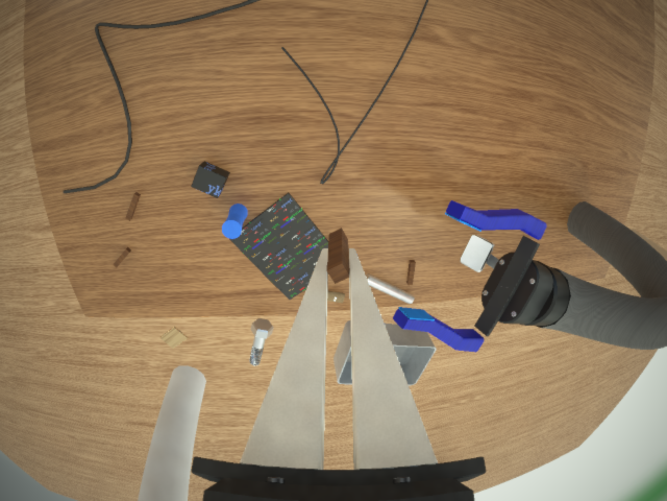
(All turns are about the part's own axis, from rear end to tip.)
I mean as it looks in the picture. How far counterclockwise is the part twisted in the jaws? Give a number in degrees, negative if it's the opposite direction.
28.0
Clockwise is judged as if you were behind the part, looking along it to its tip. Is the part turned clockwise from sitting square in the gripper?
No
